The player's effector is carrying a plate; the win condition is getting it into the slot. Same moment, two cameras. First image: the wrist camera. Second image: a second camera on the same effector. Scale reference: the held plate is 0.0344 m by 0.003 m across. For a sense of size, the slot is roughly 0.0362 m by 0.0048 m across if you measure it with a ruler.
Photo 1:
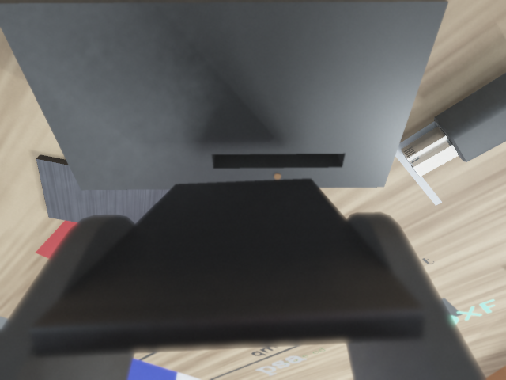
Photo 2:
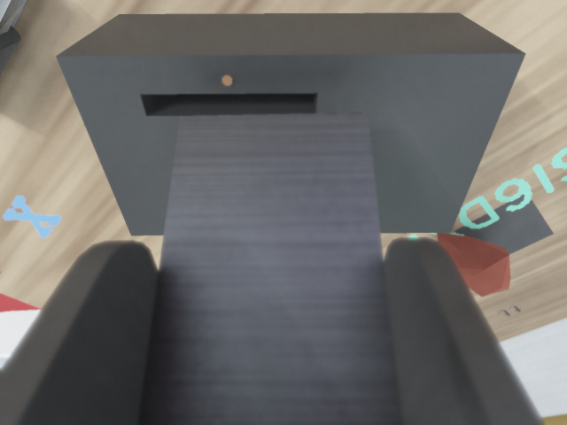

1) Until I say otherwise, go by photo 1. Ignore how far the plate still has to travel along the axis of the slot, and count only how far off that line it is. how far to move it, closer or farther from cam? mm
closer, 1.0 mm
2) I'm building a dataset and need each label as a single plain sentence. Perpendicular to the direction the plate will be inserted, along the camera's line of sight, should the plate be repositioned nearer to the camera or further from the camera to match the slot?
It should be repositioned nearer to the camera.
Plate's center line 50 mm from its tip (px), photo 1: [232, 304]
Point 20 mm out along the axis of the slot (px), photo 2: [216, 156]
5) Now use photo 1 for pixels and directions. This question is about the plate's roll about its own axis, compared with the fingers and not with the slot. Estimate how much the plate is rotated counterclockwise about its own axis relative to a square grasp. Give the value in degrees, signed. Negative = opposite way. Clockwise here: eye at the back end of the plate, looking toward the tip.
2
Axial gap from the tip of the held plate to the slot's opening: 9.0 mm
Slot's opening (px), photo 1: [278, 161]
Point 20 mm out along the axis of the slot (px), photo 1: [283, 213]
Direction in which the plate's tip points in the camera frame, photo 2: [0.00, -0.93, 0.38]
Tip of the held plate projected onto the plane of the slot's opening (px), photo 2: [274, 98]
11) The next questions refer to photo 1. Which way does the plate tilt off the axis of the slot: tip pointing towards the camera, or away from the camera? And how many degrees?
Away, 27°
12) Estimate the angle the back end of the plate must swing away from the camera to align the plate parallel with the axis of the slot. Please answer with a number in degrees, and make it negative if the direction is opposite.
27
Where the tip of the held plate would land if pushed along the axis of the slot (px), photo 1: [244, 165]
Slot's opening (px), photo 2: [230, 104]
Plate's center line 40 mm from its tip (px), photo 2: [269, 348]
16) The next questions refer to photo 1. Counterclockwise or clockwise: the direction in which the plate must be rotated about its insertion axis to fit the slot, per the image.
clockwise
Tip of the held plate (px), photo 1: [243, 186]
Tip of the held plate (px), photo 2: [273, 118]
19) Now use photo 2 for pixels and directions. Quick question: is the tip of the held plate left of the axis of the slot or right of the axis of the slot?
Right
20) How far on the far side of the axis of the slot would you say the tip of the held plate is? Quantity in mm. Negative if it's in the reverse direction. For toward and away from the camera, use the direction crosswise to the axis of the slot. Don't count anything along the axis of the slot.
-3.3
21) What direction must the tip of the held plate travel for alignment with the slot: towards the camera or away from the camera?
Away
